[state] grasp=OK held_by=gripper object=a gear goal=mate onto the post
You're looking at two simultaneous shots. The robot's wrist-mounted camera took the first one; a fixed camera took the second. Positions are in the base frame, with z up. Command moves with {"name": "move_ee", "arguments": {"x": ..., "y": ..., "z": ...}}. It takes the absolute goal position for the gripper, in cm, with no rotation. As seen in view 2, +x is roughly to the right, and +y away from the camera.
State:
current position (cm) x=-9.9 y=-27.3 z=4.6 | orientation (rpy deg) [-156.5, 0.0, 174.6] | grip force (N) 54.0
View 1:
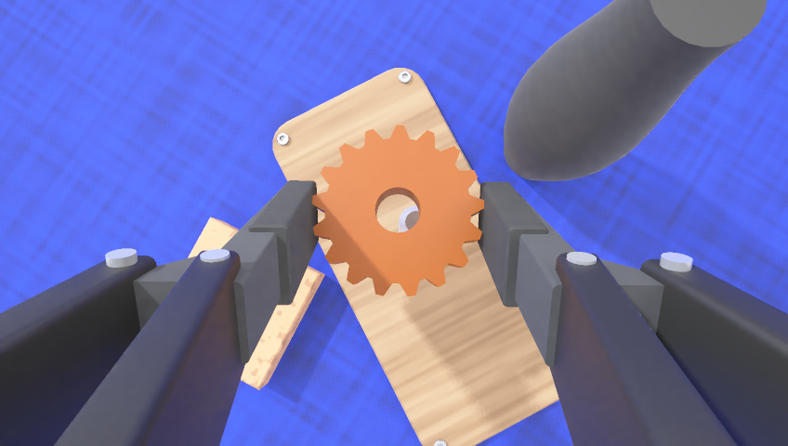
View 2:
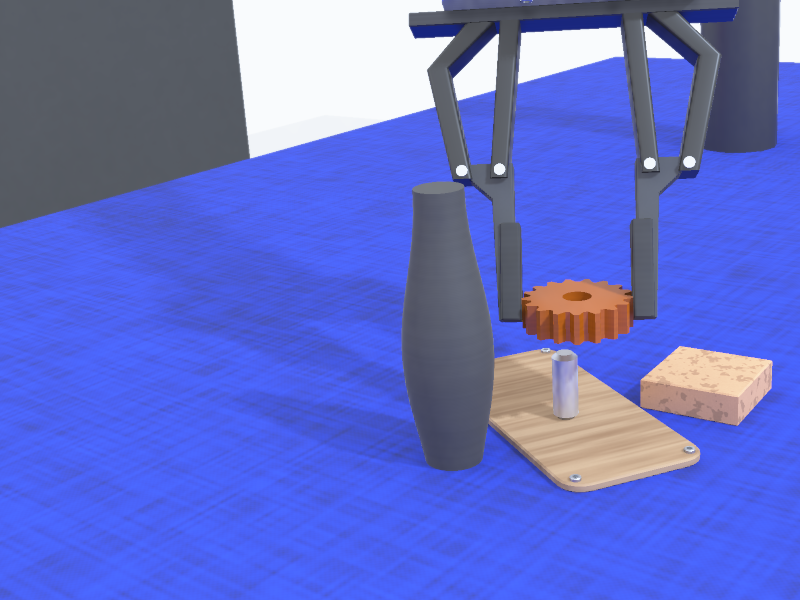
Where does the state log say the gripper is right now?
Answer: x=-9.9 y=-27.3 z=4.6

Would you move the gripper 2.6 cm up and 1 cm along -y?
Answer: {"name": "move_ee", "arguments": {"x": -9.9, "y": -28.3, "z": 7.2}}

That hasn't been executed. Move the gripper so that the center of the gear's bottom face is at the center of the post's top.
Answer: {"name": "move_ee", "arguments": {"x": -10.4, "y": -27.2, "z": 3.4}}
